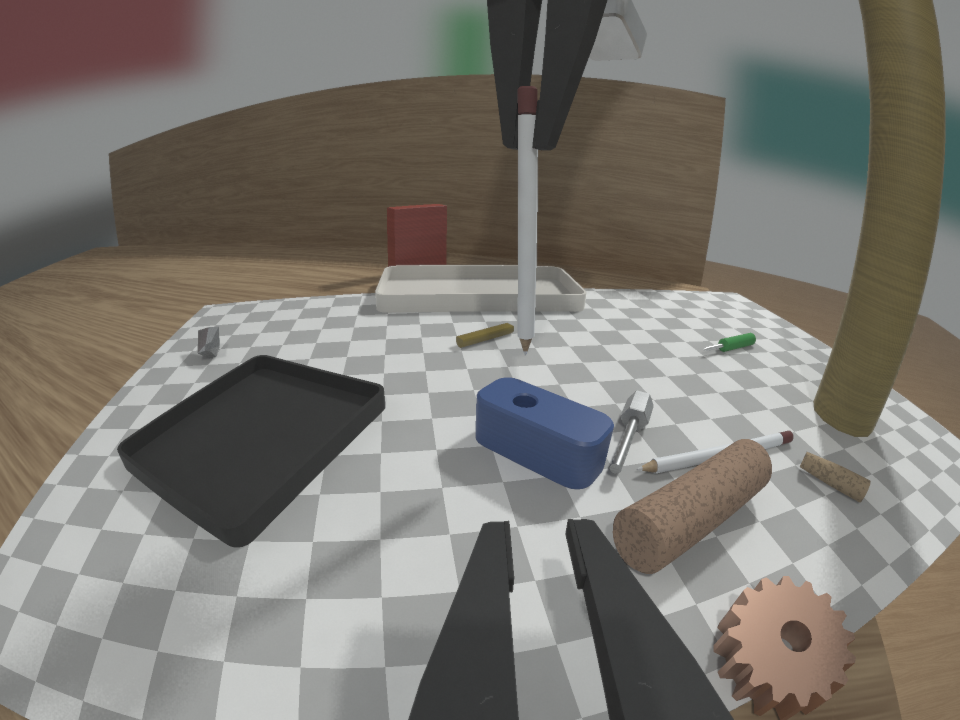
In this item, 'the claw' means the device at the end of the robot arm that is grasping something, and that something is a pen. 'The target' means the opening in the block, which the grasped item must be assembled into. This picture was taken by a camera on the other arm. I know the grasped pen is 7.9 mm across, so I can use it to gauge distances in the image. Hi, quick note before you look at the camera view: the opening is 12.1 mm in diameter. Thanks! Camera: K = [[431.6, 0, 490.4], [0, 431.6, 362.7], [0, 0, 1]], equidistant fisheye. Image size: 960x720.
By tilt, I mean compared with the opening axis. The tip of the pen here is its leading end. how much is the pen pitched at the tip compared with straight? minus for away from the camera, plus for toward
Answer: -3°
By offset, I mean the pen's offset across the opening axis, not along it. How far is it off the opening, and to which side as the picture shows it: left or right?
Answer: 2 mm to the left
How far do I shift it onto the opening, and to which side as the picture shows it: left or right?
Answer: 2 mm to the right
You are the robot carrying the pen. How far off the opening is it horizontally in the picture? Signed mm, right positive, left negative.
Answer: -2 mm
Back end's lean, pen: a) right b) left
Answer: b
